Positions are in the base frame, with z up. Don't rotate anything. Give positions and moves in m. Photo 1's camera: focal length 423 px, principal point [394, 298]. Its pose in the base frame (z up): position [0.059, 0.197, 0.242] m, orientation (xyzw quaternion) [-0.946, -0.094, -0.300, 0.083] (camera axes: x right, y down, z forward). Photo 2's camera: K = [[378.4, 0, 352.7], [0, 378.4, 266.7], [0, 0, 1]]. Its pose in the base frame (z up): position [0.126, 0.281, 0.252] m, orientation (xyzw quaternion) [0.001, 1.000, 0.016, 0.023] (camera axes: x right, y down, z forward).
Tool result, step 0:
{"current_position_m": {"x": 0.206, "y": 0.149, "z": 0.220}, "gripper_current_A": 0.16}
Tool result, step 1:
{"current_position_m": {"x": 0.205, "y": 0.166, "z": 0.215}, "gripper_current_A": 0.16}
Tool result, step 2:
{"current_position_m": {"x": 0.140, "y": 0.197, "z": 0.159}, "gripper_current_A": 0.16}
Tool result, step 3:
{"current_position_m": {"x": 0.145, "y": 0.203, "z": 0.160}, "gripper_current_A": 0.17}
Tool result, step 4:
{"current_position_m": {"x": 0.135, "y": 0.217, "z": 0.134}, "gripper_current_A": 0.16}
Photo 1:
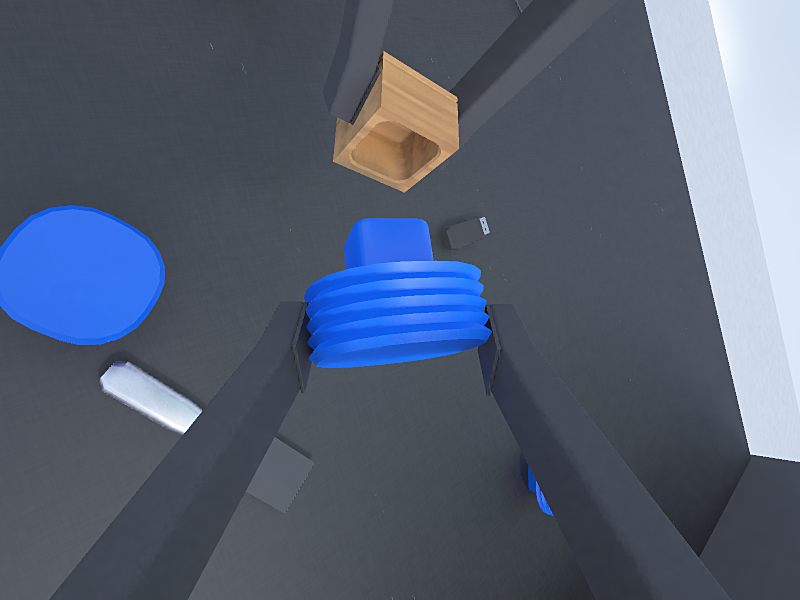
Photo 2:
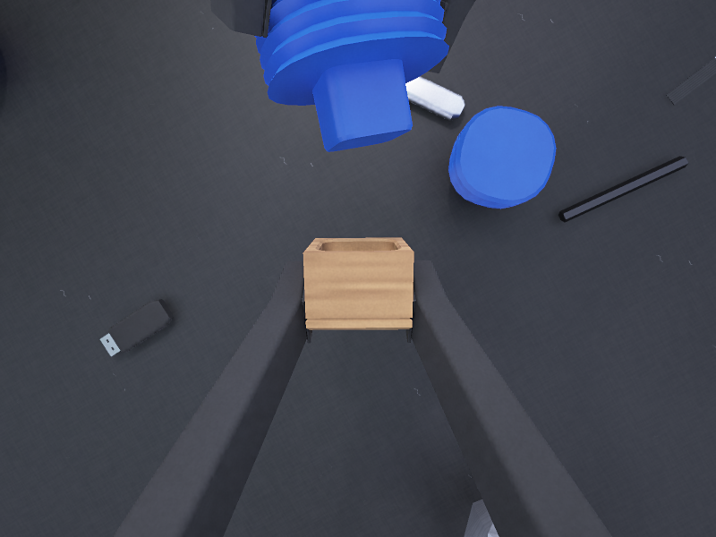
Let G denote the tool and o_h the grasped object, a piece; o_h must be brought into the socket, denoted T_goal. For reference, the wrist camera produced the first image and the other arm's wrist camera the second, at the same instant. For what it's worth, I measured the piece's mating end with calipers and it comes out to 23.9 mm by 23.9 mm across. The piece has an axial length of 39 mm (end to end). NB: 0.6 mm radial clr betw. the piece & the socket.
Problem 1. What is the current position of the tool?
{"x": 0.135, "y": 0.217, "z": 0.134}
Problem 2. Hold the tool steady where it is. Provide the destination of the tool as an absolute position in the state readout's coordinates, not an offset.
{"x": 0.135, "y": 0.217, "z": 0.134}
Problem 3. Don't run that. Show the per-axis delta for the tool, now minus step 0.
{"x": -0.071, "y": 0.068, "z": -0.086}
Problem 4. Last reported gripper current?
0.16 A
